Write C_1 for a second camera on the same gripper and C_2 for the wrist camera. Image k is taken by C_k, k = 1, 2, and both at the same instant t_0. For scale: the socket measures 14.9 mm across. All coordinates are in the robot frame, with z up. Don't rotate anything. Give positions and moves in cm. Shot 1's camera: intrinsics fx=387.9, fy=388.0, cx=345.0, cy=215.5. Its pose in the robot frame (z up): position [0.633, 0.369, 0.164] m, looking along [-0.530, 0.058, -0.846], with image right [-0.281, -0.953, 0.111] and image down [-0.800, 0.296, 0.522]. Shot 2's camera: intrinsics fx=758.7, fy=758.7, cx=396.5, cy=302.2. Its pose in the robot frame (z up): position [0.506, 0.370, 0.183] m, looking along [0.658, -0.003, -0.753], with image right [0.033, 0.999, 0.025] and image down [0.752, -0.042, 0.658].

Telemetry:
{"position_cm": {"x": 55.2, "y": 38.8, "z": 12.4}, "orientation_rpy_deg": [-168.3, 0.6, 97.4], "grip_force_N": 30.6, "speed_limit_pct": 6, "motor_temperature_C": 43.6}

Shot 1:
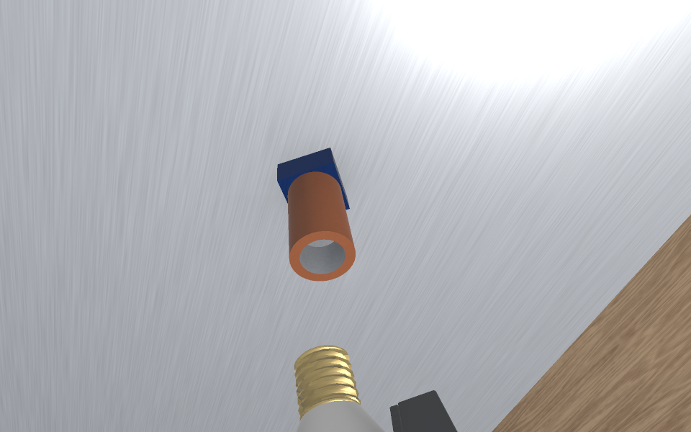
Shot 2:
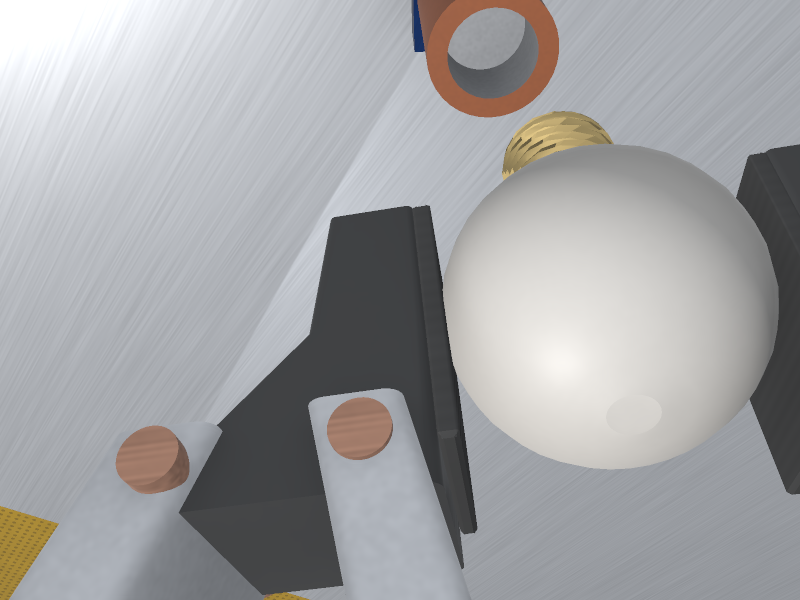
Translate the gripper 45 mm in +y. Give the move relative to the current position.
{"x": 0.0, "y": 4.5, "z": 0.0}
